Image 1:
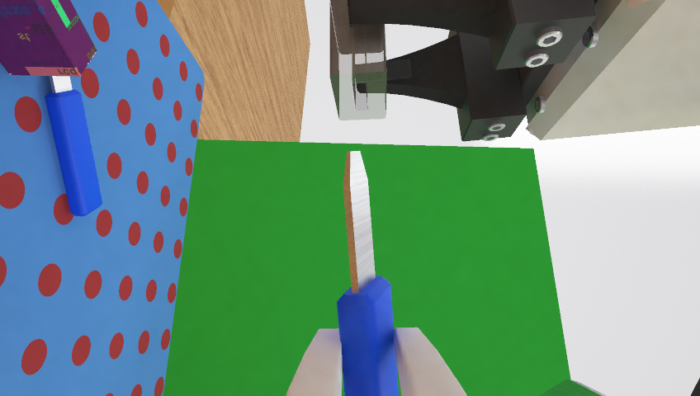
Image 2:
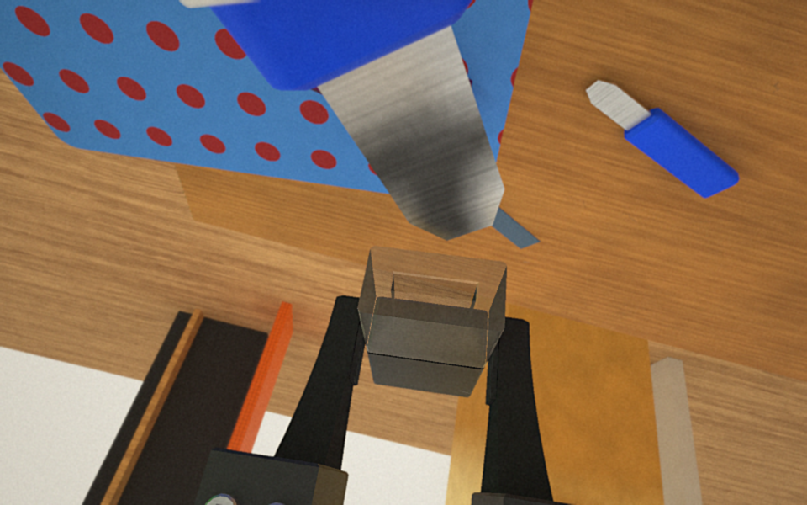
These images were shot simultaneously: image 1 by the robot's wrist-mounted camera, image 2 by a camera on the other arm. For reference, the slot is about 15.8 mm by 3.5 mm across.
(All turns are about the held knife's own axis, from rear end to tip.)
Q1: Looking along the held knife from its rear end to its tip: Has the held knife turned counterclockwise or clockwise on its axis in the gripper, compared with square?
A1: counterclockwise
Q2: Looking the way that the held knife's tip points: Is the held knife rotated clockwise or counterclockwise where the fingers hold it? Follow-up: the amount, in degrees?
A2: counterclockwise, 20 degrees
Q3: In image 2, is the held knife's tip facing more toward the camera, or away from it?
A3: away
